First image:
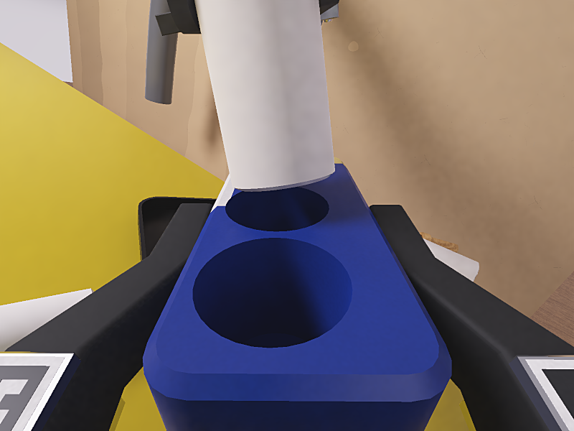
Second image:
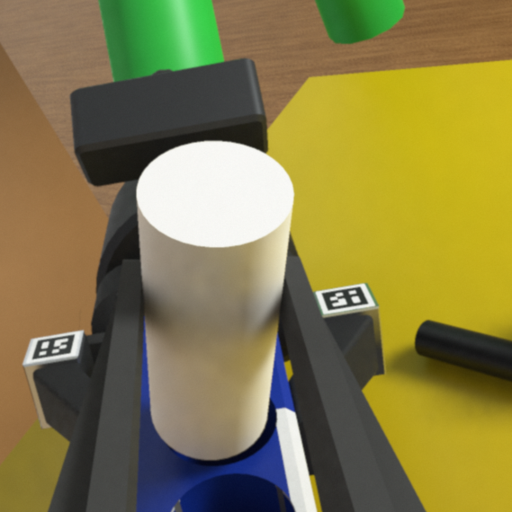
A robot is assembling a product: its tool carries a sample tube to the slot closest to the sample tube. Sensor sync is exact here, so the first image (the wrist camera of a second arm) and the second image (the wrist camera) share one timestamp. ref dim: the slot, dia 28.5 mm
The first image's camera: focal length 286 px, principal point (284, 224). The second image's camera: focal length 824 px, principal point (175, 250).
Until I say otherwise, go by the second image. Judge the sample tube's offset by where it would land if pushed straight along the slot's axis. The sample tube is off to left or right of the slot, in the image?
Left
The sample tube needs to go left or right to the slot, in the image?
Right
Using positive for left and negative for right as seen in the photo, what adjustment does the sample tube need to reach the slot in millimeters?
-1.9 mm
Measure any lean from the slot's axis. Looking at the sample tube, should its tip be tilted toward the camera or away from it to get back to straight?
toward
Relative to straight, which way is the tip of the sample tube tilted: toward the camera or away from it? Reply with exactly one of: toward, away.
away
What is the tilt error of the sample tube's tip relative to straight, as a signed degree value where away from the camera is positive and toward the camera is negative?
+13.8°
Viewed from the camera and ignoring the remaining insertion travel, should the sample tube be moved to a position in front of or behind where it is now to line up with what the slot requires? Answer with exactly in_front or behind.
behind
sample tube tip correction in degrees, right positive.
7.8
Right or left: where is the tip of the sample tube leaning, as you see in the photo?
left
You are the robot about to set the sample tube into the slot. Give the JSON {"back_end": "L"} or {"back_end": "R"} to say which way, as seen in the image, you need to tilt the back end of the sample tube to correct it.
{"back_end": "L"}
